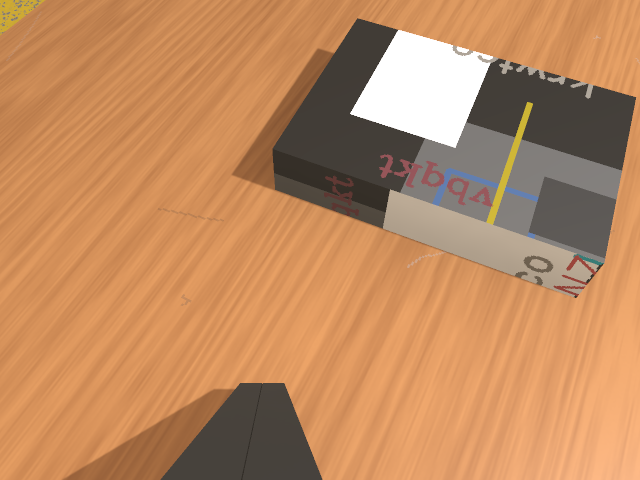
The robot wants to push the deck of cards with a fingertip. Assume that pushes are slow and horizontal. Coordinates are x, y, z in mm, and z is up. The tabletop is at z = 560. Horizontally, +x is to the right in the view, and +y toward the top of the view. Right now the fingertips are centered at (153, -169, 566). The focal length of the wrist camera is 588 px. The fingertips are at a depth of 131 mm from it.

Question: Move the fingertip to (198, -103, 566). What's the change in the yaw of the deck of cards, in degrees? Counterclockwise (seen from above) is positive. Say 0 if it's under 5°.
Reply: 0

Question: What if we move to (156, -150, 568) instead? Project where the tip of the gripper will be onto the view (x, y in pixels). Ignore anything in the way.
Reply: (281, 313)

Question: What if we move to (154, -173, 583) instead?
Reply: (262, 386)
